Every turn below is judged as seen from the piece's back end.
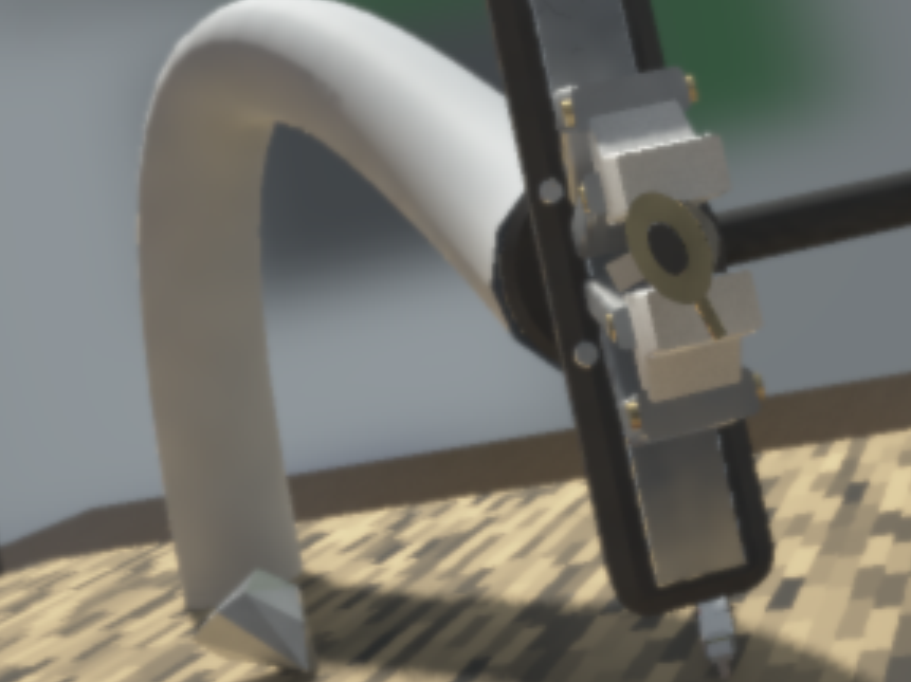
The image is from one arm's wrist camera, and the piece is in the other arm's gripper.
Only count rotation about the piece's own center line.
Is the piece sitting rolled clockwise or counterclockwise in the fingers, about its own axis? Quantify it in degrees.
16 degrees clockwise
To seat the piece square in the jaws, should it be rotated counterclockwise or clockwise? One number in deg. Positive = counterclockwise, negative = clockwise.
+16
